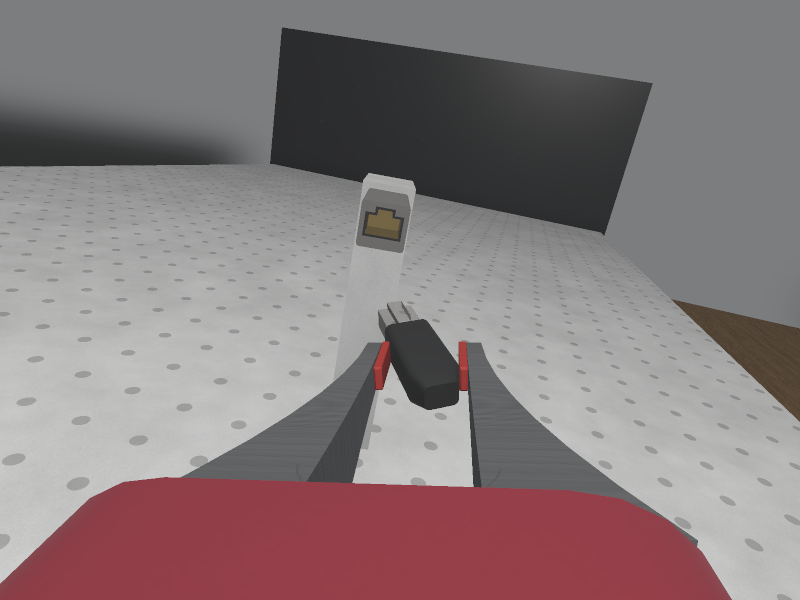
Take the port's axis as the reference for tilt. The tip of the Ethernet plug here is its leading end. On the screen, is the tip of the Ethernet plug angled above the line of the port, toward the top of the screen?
Yes

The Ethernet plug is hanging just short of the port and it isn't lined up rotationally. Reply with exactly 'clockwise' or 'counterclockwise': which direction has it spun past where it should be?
counterclockwise

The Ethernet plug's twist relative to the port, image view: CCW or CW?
CCW

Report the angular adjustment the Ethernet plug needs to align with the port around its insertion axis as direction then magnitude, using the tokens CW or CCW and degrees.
CW 12.6

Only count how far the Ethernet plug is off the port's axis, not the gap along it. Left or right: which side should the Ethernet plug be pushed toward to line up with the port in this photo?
left

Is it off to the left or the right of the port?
right

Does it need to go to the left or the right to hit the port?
left

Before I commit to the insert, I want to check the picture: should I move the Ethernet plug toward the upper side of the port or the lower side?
Move it toward the upper side in the picture.

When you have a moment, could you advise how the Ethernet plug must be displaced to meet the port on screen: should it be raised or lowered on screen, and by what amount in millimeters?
Raised, 29.2 mm

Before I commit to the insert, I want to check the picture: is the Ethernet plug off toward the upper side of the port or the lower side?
It's off toward the lower side in the picture.

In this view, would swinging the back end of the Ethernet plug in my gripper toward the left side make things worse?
No
